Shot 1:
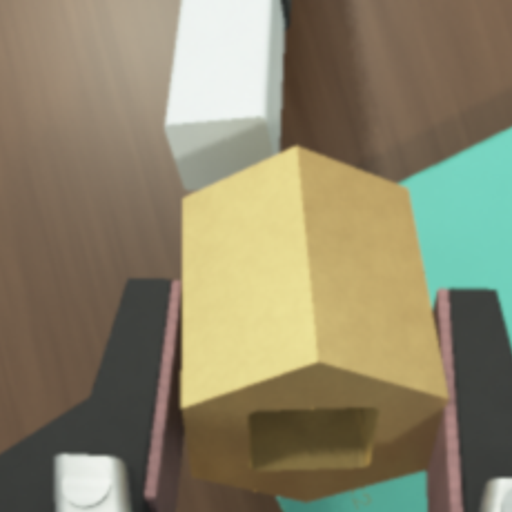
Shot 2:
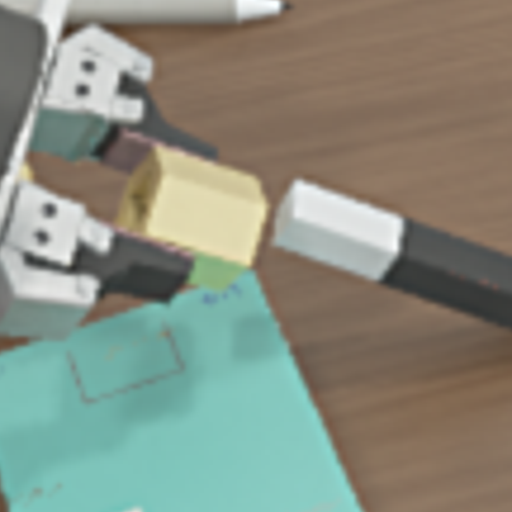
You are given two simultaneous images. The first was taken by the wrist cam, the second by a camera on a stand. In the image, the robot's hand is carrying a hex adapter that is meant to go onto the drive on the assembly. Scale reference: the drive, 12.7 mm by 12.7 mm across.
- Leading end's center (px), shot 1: x=293, y=233
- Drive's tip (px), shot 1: x=222, y=155
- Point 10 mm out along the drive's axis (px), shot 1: x=217, y=216
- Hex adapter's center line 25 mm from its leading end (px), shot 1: x=308, y=410
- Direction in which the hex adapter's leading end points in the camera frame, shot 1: [0.00, -0.80, 0.60]
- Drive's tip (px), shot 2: x=285, y=212
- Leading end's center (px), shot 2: x=240, y=235
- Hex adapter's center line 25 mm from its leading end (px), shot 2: x=151, y=208
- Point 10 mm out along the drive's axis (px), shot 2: x=250, y=200
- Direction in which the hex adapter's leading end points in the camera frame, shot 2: [0.83, 0.35, 0.44]
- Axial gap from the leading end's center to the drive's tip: 0.99 cm
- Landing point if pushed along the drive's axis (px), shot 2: x=275, y=247
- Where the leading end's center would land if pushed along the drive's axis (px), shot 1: x=295, y=173
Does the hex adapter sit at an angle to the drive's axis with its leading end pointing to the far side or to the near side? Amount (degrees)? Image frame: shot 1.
Far side, 4°
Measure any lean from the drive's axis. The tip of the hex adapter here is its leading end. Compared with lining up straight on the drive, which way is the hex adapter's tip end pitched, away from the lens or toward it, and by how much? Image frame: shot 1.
Away from the lens, 4°
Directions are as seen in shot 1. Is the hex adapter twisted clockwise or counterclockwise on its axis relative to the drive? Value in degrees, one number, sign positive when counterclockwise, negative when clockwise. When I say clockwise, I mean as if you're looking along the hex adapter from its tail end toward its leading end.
-8
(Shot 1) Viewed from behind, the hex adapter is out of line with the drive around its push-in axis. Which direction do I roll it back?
Counterclockwise
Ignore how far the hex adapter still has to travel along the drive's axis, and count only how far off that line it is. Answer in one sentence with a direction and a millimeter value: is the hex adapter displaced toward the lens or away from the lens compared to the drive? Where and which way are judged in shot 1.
It is displaced 2.7 mm away from the lens.
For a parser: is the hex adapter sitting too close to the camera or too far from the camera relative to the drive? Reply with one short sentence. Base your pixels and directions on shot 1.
It is too far from the camera.
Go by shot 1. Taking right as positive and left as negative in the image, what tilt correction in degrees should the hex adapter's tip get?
5°
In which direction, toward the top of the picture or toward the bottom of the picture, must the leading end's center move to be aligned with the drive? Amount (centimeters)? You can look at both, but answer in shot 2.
Up, 0.93 cm
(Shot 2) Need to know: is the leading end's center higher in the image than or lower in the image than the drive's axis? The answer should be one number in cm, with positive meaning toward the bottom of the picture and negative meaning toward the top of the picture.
+0.93
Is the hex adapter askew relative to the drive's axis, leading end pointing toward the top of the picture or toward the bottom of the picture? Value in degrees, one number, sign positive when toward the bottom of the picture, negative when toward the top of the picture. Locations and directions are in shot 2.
-2
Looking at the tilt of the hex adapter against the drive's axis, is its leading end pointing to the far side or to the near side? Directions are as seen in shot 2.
Far side
